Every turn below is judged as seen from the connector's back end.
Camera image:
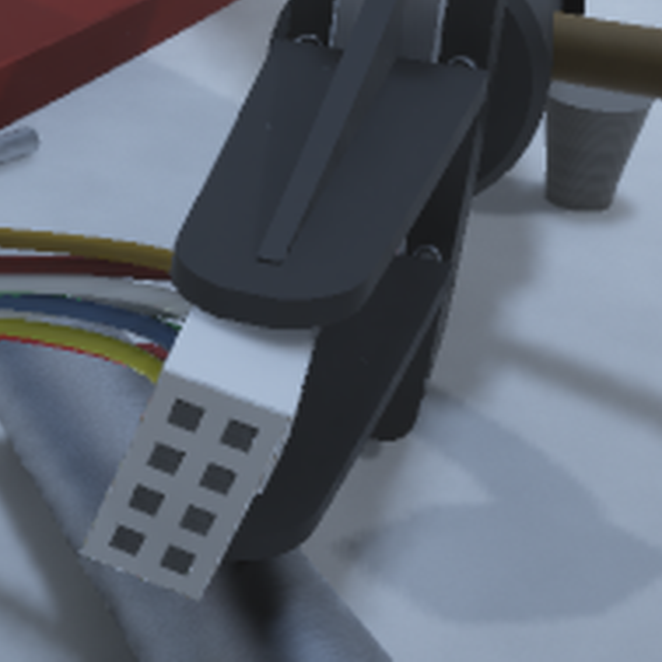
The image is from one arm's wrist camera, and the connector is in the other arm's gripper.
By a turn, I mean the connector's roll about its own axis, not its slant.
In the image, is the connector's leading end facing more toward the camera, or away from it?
Toward
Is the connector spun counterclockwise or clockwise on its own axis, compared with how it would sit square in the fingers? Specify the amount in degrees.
Counterclockwise, 12.1°
